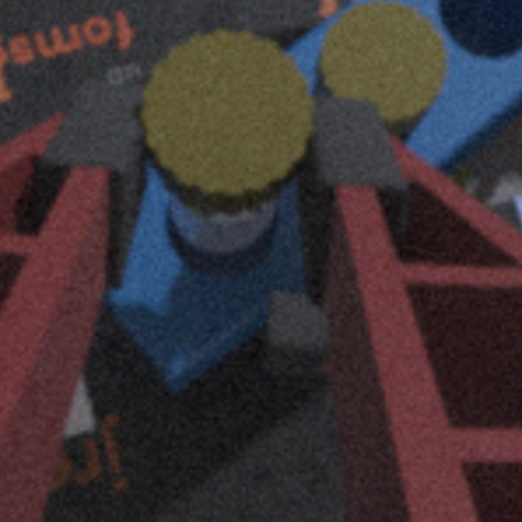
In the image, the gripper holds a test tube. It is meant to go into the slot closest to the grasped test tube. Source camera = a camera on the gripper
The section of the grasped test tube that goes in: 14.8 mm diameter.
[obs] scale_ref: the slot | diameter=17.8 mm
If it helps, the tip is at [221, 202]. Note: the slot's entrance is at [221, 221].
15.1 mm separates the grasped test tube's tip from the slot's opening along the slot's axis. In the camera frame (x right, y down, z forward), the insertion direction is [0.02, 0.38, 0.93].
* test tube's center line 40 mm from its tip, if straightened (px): [226, 124]
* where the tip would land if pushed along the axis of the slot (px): [220, 223]
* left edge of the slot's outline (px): [164, 222]
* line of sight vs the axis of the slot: 11.6°
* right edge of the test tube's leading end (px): [267, 202]
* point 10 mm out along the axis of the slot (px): [222, 208]

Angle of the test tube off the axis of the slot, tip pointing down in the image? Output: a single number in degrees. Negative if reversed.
0.0
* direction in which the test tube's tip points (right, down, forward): [0.02, 0.38, 0.93]
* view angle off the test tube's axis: 12.5°
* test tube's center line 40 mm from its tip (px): [227, 124]
